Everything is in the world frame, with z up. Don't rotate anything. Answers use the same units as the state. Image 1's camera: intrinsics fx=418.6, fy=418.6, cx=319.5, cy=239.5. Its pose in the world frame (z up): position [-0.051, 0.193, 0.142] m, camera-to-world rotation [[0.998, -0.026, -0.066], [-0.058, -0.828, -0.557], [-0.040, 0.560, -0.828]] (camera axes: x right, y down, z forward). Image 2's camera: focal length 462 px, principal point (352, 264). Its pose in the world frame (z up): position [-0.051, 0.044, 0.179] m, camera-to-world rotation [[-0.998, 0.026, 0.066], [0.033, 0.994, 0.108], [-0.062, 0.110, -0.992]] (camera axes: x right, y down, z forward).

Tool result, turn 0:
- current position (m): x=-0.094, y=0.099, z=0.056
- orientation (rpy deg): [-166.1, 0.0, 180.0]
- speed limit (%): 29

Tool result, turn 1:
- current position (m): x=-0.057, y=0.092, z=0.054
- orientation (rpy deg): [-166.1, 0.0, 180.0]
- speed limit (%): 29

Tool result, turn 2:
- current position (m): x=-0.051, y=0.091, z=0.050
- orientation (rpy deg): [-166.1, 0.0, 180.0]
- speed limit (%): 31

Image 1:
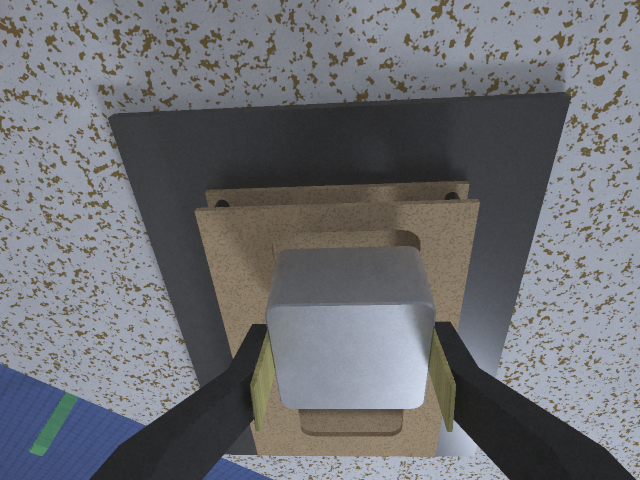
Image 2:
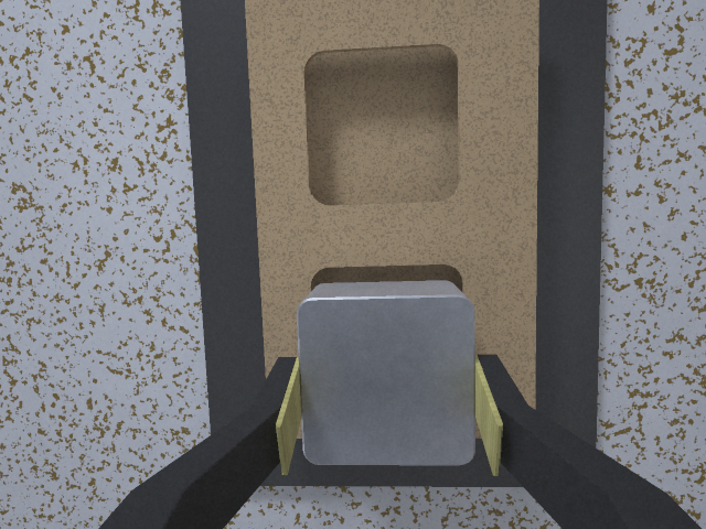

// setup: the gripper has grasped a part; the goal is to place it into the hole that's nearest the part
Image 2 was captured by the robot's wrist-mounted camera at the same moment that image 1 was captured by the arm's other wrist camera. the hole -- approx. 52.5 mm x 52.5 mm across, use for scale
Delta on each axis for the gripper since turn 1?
x=0.006, y=-0.001, z=-0.004
